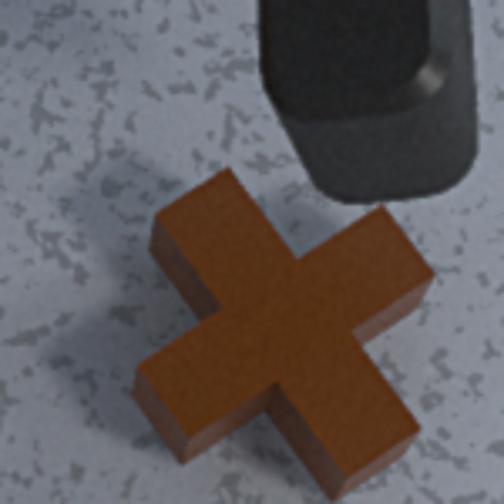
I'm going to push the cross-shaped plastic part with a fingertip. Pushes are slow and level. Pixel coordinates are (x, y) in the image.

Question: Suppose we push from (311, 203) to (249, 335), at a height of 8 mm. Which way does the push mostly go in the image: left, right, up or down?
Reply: down

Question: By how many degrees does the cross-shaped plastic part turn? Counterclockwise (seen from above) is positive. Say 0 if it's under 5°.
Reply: 31
